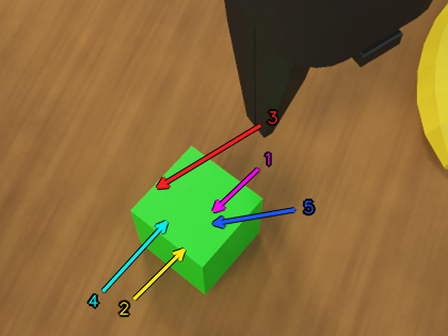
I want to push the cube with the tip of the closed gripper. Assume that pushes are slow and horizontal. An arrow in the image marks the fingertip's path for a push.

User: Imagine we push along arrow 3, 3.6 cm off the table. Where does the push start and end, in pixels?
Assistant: From (259, 126) to (158, 187)

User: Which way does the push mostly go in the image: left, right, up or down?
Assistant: left

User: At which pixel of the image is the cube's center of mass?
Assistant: (198, 222)

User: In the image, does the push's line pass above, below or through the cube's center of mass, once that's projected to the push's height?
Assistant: Above it

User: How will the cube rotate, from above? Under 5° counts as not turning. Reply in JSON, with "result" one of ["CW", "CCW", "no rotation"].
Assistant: {"result": "CCW"}
